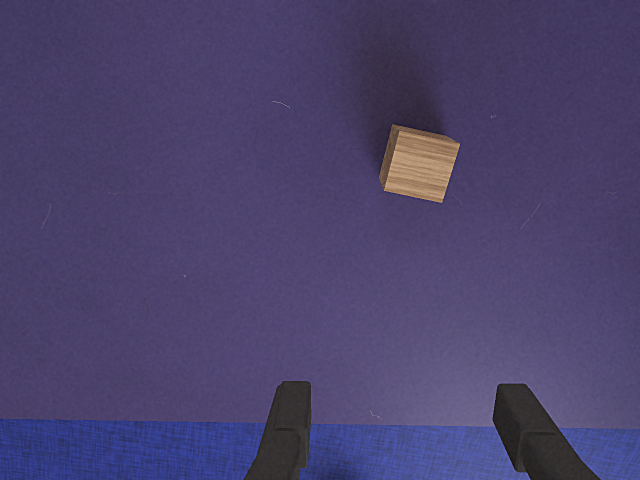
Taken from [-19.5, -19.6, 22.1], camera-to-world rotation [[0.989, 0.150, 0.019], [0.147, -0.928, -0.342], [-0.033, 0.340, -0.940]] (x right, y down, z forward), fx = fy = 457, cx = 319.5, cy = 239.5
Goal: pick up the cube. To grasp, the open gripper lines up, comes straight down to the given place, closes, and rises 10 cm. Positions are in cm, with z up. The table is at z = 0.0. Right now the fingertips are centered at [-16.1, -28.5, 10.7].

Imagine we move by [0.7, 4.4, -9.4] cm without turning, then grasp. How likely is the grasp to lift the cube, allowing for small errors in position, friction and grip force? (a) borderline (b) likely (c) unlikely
b

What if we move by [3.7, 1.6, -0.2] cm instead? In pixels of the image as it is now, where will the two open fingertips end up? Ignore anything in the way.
[441, 367] and [629, 369]

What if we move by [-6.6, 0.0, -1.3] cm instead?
[115, 344] and [282, 346]

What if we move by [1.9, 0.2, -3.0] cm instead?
[366, 349] and [519, 351]

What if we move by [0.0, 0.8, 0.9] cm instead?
[313, 396] and [512, 398]

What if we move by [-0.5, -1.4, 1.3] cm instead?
[283, 466] and [477, 470]

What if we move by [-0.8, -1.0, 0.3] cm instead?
[279, 428] and [460, 431]

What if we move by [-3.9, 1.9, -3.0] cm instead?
[212, 282] and [370, 283]

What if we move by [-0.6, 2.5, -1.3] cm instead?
[305, 304] and [484, 305]
